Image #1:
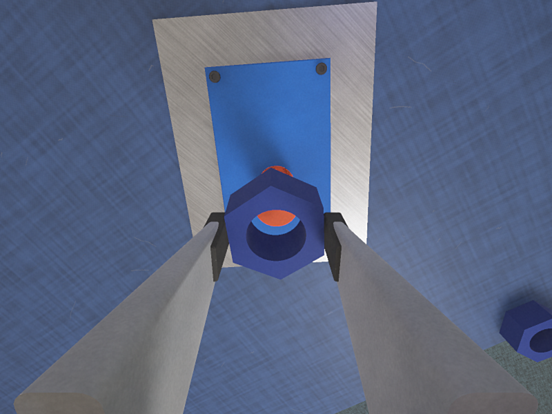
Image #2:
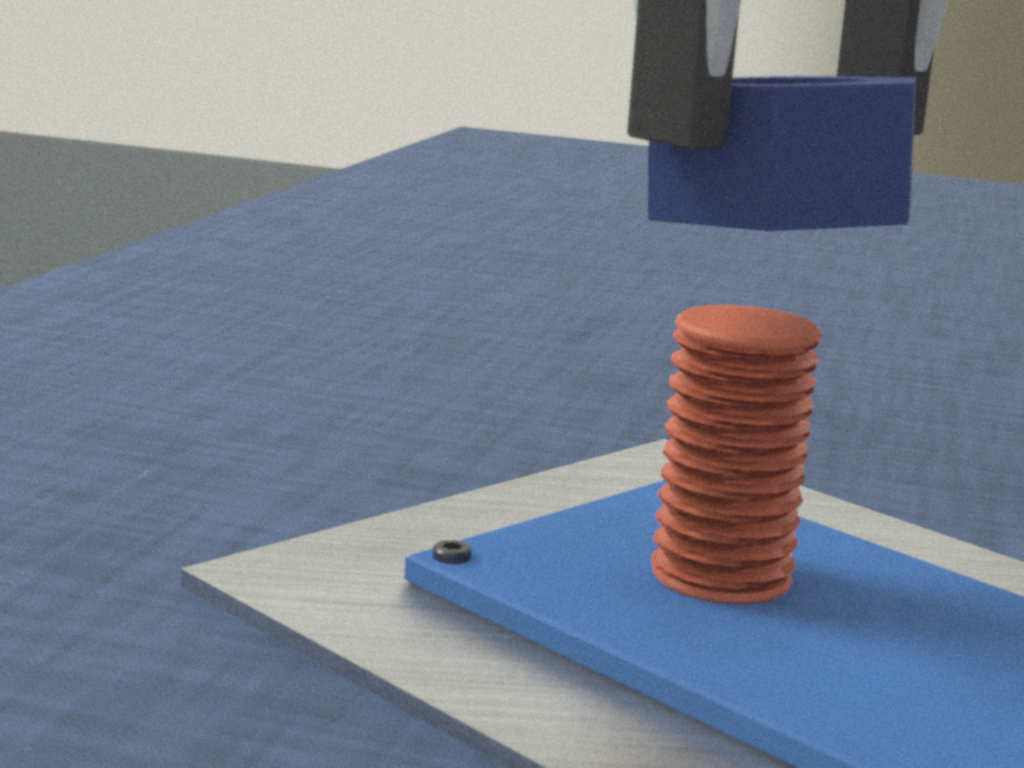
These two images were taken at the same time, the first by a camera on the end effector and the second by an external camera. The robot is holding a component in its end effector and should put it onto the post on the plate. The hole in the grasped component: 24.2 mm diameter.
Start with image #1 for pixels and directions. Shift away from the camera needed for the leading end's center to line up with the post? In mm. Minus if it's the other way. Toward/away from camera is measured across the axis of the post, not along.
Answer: 4

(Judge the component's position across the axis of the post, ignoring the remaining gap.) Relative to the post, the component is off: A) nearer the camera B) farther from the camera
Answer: A

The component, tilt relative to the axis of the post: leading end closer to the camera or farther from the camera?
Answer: closer

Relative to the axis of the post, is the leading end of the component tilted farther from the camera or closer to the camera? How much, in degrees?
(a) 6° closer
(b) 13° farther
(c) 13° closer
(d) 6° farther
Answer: a

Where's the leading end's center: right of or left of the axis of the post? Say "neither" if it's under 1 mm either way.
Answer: neither

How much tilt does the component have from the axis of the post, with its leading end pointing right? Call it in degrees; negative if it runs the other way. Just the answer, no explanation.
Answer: -1

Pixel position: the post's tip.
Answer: (276, 206)

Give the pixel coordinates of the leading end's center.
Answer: (275, 212)

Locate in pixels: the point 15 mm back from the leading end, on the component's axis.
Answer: (275, 229)

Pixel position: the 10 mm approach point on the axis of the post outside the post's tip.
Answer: (276, 214)

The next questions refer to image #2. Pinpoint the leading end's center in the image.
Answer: (782, 214)

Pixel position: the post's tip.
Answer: (748, 321)

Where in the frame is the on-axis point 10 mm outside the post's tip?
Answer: (755, 259)

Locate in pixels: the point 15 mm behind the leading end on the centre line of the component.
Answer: (784, 116)

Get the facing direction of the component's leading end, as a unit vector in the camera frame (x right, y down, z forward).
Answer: [0.01, 0.98, 0.21]

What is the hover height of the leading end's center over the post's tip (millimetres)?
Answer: 18

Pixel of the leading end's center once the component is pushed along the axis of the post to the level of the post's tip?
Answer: (769, 326)

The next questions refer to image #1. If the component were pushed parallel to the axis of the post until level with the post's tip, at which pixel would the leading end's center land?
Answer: (275, 199)

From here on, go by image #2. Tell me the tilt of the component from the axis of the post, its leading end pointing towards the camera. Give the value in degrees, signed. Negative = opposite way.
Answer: 3

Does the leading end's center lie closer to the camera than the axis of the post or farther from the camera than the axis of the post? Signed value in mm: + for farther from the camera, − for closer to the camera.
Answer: -2

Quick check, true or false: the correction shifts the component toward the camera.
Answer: False
